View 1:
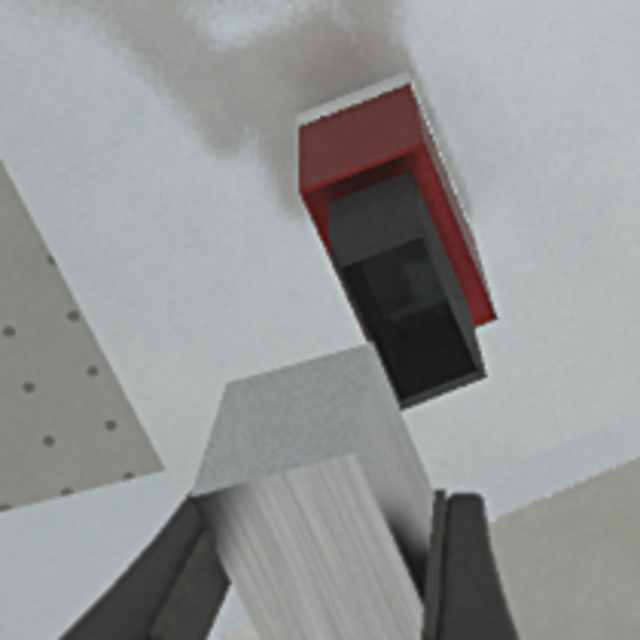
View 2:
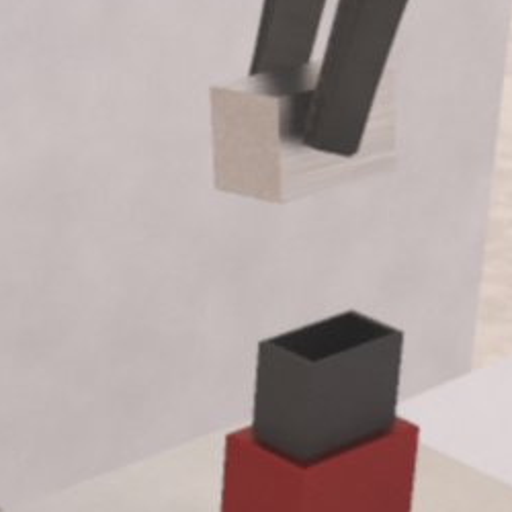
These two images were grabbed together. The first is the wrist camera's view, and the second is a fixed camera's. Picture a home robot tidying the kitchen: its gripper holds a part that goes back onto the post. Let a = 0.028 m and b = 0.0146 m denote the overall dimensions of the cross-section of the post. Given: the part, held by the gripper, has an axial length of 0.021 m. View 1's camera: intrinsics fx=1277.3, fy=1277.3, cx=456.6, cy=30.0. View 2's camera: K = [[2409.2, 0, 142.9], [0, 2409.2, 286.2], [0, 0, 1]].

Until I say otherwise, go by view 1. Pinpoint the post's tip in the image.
[410, 320]

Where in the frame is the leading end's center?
[344, 465]

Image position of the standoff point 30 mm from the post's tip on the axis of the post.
[429, 436]

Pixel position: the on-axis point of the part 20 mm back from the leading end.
[326, 581]

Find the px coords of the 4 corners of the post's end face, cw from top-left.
[330, 260], [422, 224], [487, 377], [399, 412]

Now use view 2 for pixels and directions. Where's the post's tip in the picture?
[331, 336]

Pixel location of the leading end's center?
[305, 180]

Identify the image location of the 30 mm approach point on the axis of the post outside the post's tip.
[344, 199]

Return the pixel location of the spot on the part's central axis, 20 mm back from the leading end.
[302, 83]

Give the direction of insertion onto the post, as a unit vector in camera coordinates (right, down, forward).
[-0.05, 0.92, 0.38]

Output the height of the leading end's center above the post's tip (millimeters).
30.4 mm

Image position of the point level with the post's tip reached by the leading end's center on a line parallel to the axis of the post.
[294, 318]

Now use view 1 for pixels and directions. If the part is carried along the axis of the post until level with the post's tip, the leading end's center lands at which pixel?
[338, 343]

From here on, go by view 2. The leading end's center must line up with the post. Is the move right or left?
Right

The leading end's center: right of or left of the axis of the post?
Left

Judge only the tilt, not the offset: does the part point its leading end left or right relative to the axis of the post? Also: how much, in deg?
Right, 6°

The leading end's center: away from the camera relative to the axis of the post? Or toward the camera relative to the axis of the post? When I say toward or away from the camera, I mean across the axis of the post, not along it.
Away

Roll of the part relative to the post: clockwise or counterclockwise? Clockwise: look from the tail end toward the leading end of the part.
Clockwise

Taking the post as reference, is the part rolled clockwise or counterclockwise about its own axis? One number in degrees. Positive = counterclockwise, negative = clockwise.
-2

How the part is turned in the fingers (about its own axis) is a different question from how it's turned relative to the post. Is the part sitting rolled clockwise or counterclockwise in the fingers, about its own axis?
Counterclockwise

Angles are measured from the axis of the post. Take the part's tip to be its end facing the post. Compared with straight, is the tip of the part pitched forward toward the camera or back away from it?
The tip is pitched forward toward the camera.

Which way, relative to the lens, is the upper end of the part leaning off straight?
Away from the lens

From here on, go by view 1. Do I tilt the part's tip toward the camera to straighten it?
No.

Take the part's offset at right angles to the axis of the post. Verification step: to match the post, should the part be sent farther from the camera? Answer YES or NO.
NO

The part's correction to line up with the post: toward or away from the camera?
Toward

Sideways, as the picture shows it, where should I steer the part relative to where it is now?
Further right

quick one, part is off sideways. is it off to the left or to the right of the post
to the left
